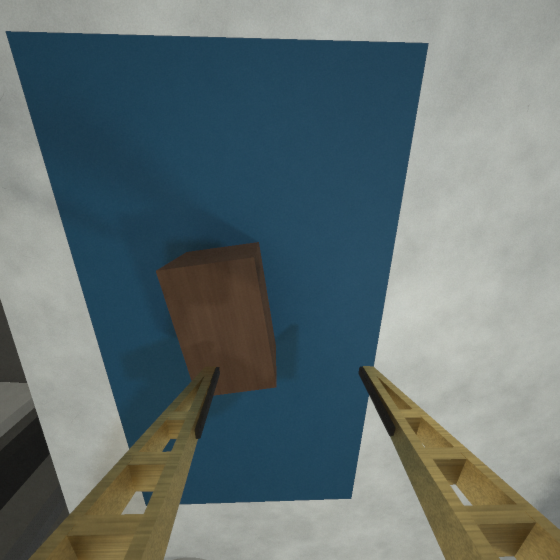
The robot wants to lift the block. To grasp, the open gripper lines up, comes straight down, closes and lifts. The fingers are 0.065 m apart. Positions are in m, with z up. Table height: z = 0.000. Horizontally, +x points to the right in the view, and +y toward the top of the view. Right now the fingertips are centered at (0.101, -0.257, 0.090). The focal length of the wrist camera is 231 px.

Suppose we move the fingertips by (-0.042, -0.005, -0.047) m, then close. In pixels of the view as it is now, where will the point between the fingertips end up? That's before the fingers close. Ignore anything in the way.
(221, 328)

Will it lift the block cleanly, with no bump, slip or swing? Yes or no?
Yes
